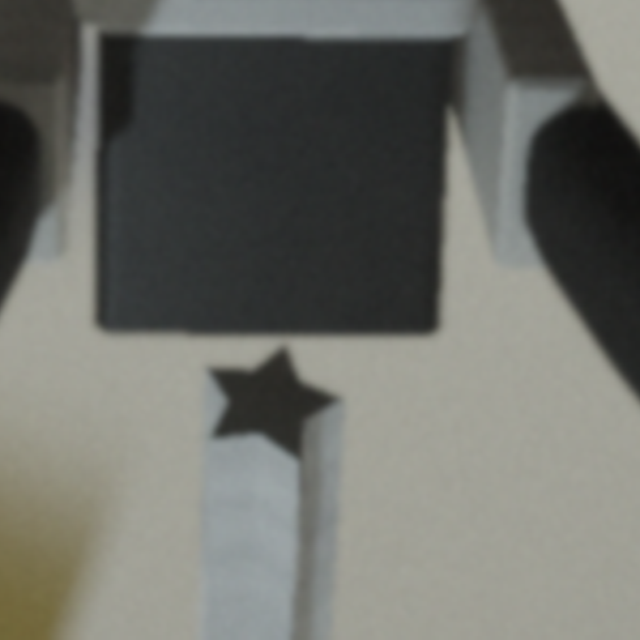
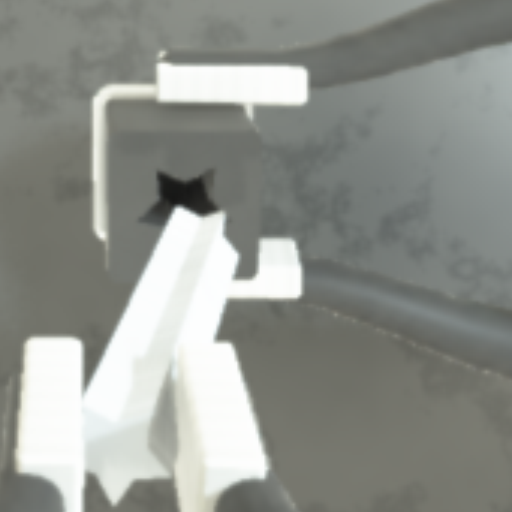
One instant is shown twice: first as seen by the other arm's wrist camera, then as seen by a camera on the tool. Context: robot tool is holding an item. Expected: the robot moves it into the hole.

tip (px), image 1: (268, 400)
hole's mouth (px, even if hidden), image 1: (259, 245)
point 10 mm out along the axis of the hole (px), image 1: (256, 377)
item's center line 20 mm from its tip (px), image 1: (261, 600)
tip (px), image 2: (199, 240)
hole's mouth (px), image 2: (184, 207)
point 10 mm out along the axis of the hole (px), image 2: (191, 231)
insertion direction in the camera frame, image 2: [-0.03, -0.22, 0.98]
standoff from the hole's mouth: 11 mm
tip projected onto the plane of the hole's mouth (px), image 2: (191, 213)
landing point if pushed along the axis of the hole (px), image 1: (273, 253)
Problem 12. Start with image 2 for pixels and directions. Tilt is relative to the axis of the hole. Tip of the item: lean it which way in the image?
Left
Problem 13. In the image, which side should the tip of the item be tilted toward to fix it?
Left
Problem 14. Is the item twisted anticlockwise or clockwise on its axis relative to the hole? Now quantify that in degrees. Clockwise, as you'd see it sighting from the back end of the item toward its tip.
clockwise, 2°
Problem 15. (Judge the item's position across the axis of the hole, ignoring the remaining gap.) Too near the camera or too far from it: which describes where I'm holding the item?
Too far from it.
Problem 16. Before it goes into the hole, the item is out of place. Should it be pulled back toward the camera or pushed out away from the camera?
Pulled back
